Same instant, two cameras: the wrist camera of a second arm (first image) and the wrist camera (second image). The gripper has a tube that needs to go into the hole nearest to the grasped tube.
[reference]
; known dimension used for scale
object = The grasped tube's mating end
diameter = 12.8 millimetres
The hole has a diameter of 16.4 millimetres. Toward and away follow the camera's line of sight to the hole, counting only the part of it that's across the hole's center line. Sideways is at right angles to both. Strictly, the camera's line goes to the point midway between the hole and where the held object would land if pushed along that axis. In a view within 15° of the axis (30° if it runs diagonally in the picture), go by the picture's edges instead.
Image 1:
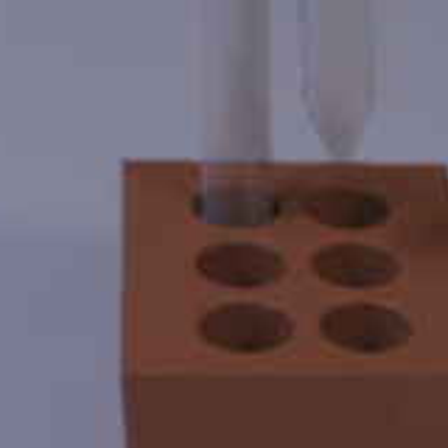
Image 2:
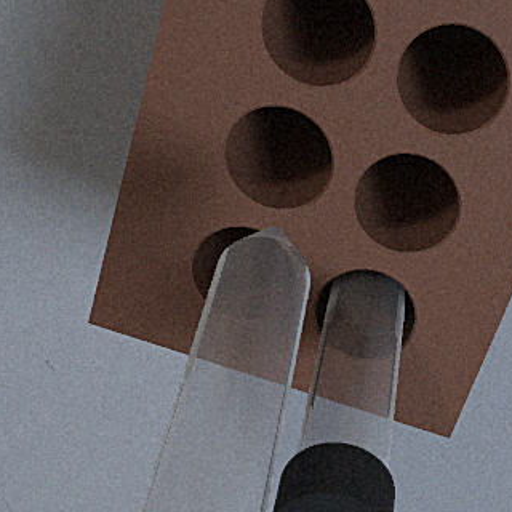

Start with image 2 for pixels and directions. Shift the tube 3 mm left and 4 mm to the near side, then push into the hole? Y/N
No. Tilt the tube's tail end 2.0 deg left and 4.7 deg to the near side, pivoting on its leading end. Then make that move, and push it straight in.
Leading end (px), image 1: (340, 161)
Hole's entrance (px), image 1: (356, 263)
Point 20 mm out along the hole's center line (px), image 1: (358, 163)
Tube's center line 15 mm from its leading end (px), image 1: (338, 78)
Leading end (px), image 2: (273, 236)
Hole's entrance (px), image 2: (278, 159)
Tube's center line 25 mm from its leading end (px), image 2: (249, 332)
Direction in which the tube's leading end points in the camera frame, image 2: [0.00, -0.62, 0.78]
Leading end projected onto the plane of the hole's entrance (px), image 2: (289, 187)
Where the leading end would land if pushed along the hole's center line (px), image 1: (338, 252)
